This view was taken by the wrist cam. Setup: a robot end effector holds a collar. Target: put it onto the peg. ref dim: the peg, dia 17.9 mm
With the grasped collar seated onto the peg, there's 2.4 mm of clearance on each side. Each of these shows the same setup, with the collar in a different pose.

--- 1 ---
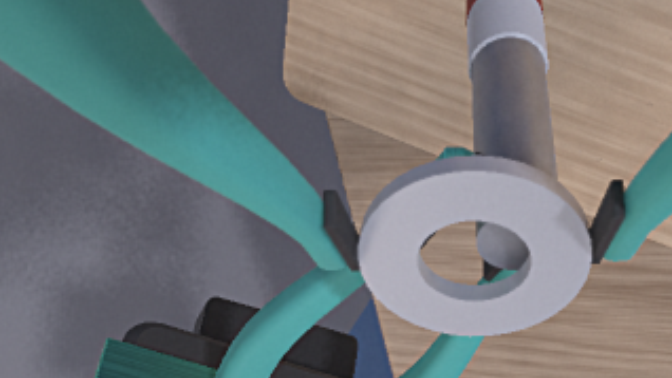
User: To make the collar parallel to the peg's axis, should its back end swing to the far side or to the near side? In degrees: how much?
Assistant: 3 degrees to the far side
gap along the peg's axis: 1.5 mm

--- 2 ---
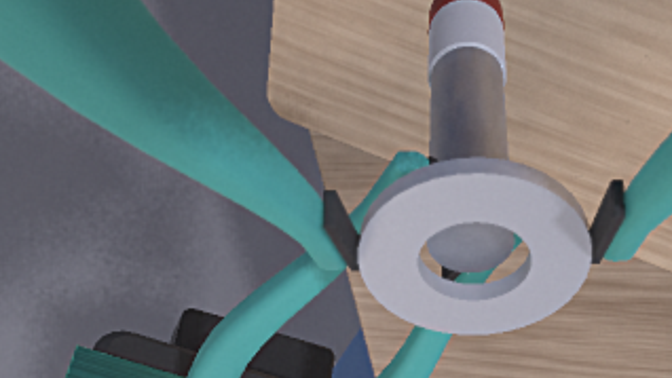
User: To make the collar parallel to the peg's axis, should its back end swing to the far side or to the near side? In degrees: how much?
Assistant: 0 degrees
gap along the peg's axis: 2.5 mm
